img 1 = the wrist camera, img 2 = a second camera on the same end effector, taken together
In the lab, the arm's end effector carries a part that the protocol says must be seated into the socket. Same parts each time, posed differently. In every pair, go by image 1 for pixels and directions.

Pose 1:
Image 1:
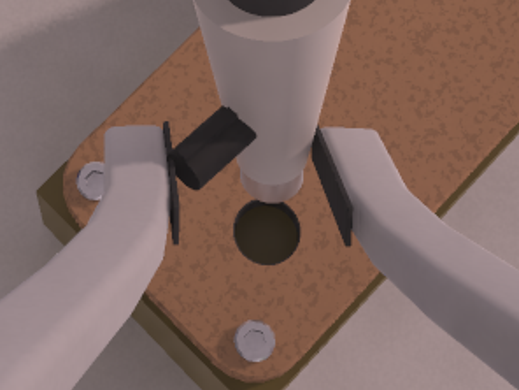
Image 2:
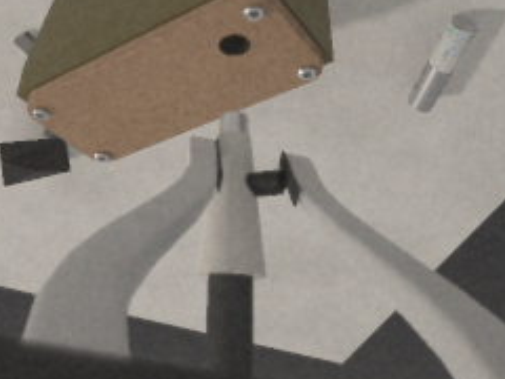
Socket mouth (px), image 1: (266, 231)
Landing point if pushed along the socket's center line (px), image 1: (266, 213)

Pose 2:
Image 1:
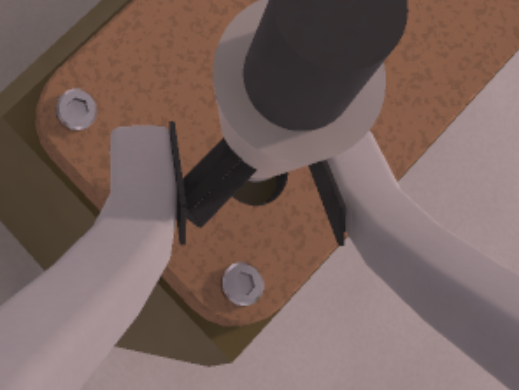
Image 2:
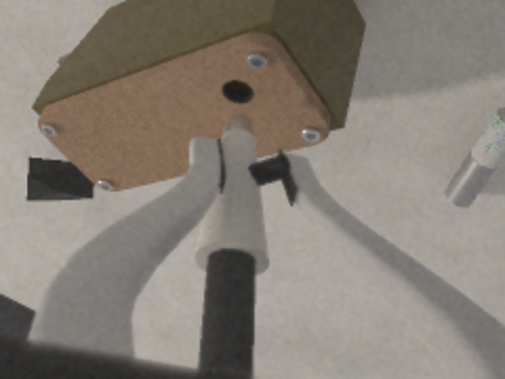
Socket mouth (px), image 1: (253, 170)
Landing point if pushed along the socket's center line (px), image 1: (234, 165)

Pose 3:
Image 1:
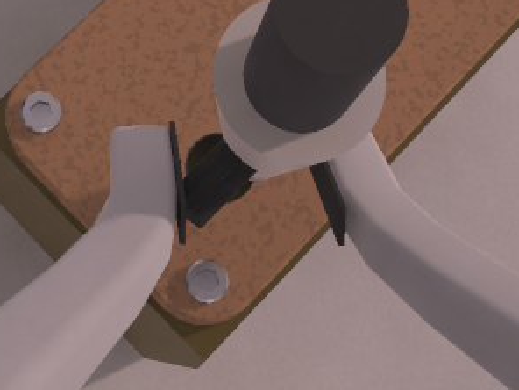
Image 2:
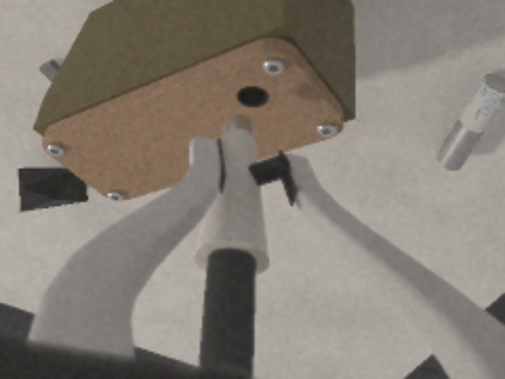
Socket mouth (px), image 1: (220, 167)
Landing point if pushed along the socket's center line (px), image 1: (246, 167)

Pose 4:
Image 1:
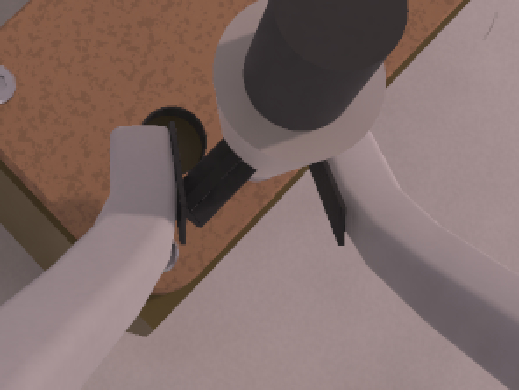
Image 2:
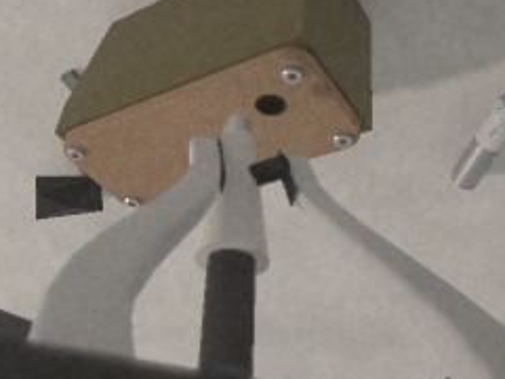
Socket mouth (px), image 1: (172, 140)
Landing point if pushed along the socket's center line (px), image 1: (240, 168)
